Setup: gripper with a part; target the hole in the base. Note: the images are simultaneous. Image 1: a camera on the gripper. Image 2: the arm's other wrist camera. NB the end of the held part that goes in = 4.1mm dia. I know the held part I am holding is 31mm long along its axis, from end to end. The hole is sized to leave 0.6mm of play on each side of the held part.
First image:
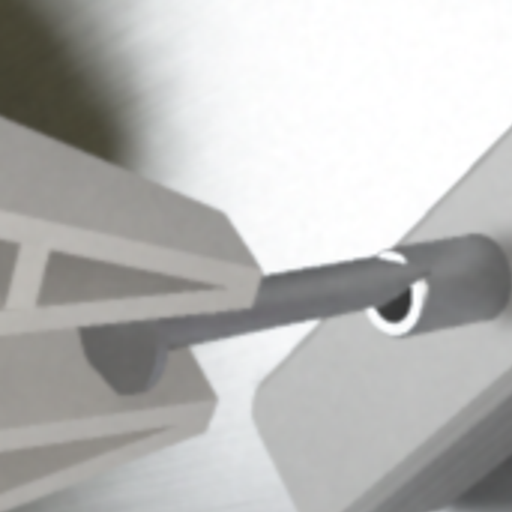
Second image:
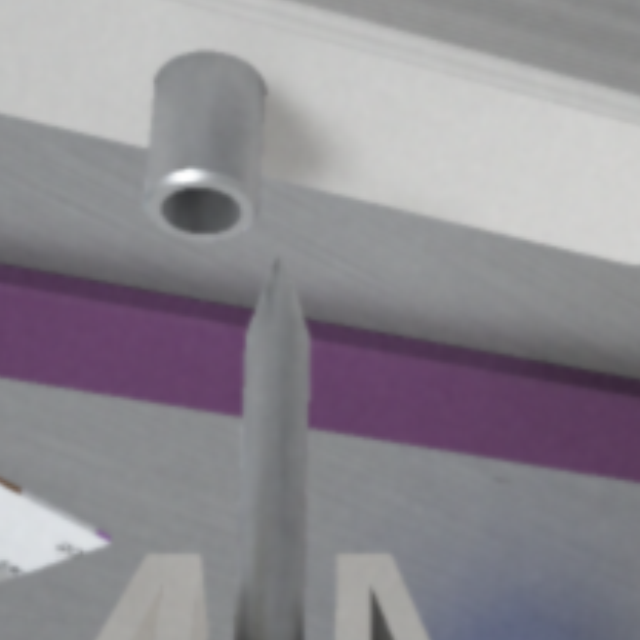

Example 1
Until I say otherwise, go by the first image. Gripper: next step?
Move the part 1.3 mm down in the image and 6.1 mm farther from the camera. Then push it straight in.
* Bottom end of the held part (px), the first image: [428, 270]
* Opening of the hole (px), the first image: [391, 293]
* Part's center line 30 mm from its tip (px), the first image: [131, 328]
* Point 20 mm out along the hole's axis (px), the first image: [202, 327]
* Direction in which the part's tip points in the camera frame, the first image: [0.77, -0.15, 0.62]
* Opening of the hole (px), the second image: [201, 211]
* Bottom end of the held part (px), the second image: [279, 258]
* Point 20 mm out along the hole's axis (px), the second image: [181, 484]
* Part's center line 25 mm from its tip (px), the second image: [269, 613]
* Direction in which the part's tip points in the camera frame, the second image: [-0.01, -0.82, 0.57]
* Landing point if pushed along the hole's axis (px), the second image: [280, 243]
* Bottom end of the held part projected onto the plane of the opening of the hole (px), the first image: [439, 268]
